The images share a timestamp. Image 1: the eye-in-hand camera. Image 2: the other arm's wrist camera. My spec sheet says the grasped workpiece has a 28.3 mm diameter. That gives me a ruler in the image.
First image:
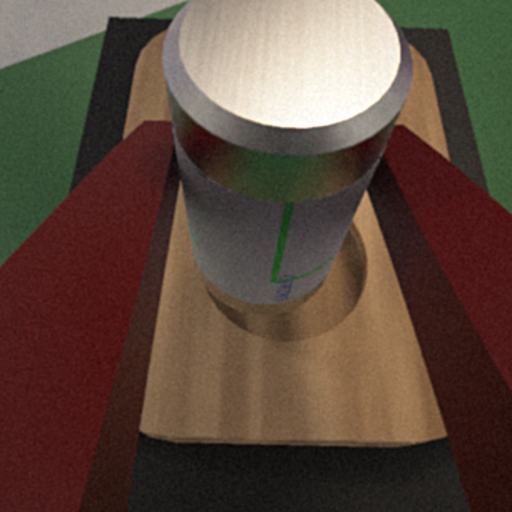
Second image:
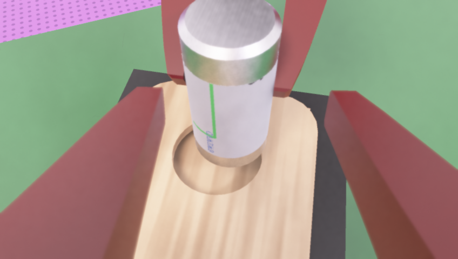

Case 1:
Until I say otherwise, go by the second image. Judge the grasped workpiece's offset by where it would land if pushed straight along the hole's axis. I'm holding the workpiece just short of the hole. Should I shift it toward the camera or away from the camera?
I should shift it toward the camera.
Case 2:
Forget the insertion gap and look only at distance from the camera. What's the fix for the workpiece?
Move it toward the camera.
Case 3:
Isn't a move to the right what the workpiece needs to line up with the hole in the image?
No
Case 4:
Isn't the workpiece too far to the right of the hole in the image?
Yes
